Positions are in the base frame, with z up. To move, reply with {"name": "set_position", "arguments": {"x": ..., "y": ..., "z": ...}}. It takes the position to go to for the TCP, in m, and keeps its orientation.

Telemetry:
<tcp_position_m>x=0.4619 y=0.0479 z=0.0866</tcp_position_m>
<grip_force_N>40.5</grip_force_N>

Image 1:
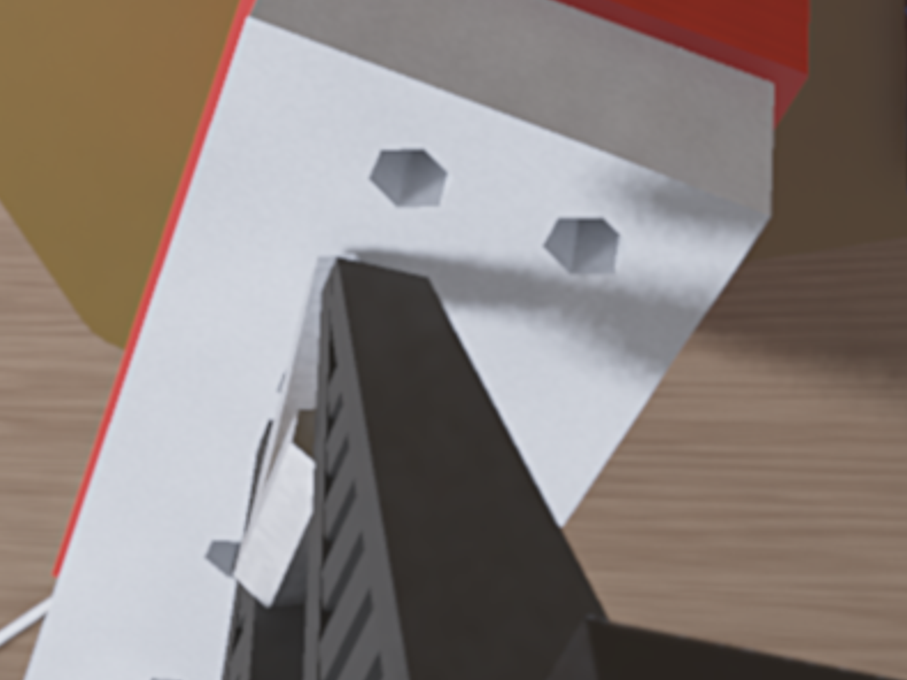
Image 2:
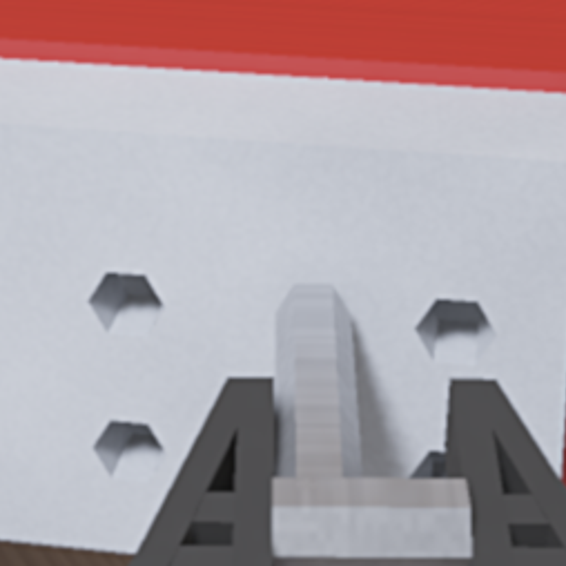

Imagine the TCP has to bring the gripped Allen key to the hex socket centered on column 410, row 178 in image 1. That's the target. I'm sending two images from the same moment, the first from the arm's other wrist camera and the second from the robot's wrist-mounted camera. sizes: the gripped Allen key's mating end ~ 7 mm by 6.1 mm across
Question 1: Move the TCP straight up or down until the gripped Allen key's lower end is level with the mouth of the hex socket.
{"name": "set_position", "arguments": {"x": 0.4619, "y": 0.0479, "z": 0.0851}}
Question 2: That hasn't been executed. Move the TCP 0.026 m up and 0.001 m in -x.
{"name": "set_position", "arguments": {"x": 0.4609, "y": 0.0479, "z": 0.1126}}
